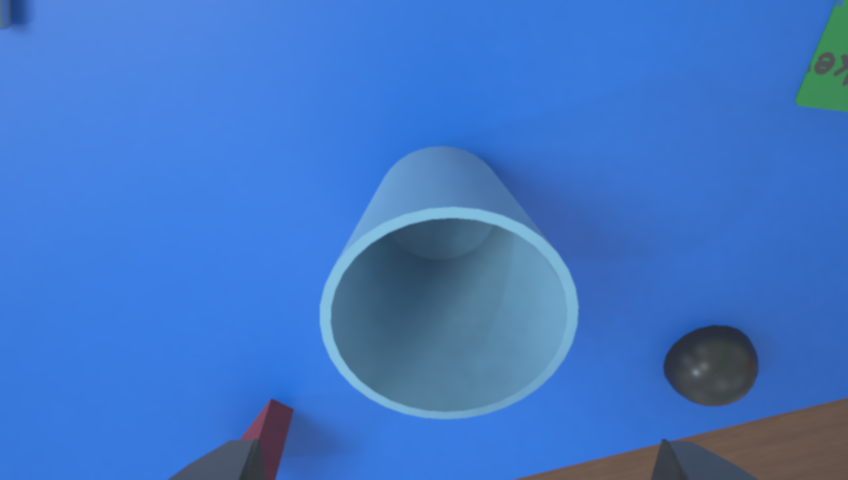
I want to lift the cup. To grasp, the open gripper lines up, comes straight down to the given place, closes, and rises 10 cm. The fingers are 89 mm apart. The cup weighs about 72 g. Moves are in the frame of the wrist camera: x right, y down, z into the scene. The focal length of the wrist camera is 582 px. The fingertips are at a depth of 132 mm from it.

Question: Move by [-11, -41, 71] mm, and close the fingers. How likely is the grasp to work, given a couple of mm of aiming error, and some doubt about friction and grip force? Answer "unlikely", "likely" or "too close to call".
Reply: unlikely

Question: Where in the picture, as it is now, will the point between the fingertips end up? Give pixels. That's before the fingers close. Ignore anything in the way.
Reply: [415, 263]

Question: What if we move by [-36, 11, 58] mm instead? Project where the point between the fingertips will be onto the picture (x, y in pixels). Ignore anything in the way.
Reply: [339, 424]
